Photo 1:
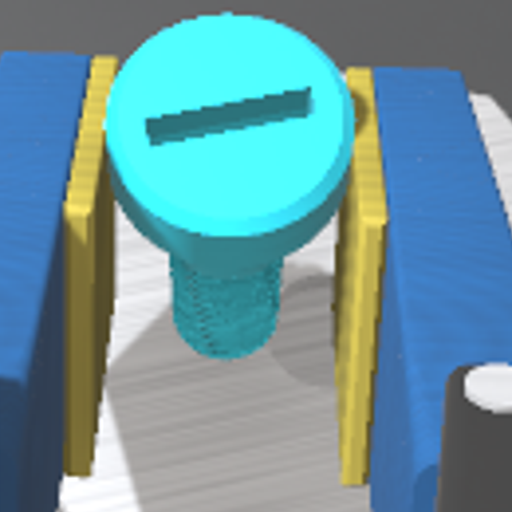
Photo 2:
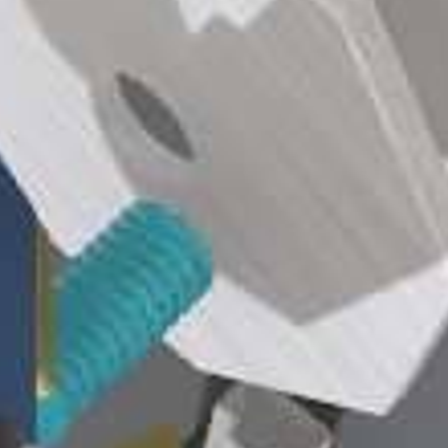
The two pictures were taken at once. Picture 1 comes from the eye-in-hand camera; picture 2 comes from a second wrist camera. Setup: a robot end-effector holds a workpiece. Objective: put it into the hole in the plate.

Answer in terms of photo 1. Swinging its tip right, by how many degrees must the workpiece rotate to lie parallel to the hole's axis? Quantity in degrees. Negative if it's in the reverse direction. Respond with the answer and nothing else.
-0.2
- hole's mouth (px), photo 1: [327, 330]
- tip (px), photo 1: [225, 312]
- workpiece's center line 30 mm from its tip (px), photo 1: [229, 166]
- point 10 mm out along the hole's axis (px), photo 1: [333, 286]
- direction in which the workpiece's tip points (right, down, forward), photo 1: [-0.05, 0.43, 0.90]
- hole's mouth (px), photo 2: [141, 128]
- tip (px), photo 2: [172, 245]
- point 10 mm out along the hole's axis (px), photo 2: [59, 202]
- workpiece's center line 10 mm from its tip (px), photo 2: [93, 320]
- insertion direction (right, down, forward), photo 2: [0.67, -0.64, 0.37]
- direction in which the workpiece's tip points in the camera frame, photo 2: [0.66, -0.64, 0.38]
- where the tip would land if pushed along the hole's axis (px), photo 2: [197, 221]
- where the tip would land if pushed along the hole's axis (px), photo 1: [224, 325]
